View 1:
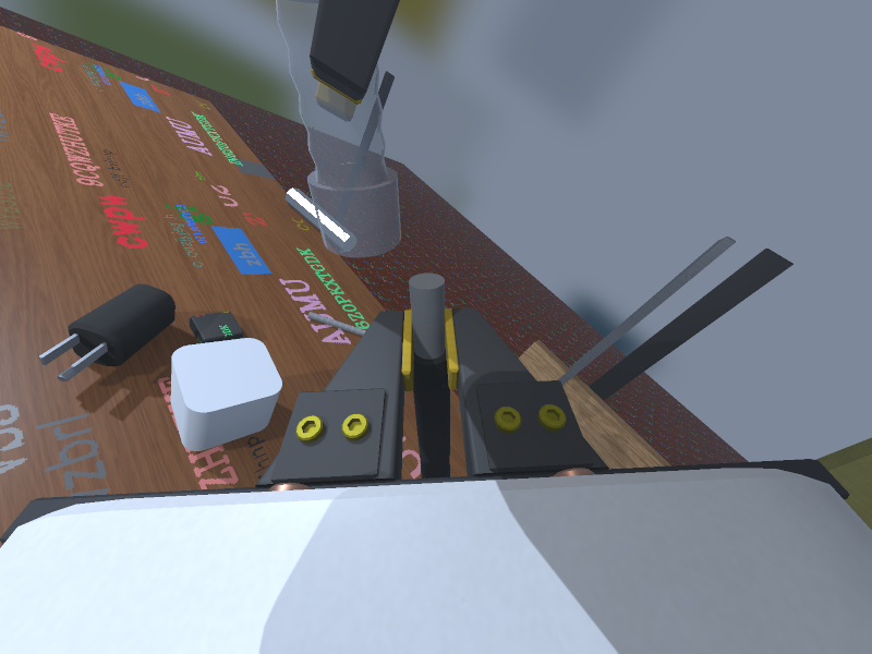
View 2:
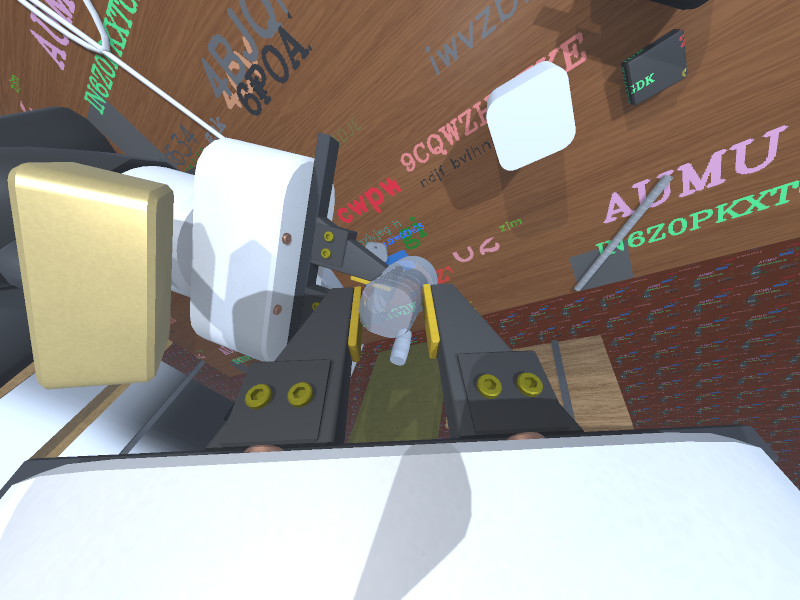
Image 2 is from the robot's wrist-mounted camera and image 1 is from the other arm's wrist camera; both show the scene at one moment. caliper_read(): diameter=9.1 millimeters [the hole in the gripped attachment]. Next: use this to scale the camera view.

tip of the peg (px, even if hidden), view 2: (376, 304)
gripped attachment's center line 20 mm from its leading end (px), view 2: (402, 291)
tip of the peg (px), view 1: (426, 280)

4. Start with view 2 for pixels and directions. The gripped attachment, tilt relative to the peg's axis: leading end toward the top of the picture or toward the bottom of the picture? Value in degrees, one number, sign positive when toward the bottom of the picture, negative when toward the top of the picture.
0

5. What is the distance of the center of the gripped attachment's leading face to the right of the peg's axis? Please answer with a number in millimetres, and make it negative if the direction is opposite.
16.4

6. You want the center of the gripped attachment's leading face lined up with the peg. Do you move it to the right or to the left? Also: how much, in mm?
left, 16.4 mm
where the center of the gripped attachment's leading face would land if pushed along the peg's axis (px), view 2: (413, 277)
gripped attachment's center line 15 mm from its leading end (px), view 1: (353, 175)

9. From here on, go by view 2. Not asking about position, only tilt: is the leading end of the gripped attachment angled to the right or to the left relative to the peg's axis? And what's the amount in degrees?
right, 8°

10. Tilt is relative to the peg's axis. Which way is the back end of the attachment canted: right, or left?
It's canted left.

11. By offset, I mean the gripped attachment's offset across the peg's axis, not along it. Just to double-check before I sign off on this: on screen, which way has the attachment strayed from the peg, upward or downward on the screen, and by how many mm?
Upward, 12.2 mm

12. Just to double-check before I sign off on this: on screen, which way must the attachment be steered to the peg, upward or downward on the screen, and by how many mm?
Downward, 12.2 mm
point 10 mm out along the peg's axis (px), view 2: (371, 311)
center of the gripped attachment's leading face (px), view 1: (363, 238)
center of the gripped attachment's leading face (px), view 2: (413, 280)
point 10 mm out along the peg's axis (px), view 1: (424, 238)
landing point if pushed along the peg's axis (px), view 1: (367, 261)
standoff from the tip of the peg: 6.2 mm
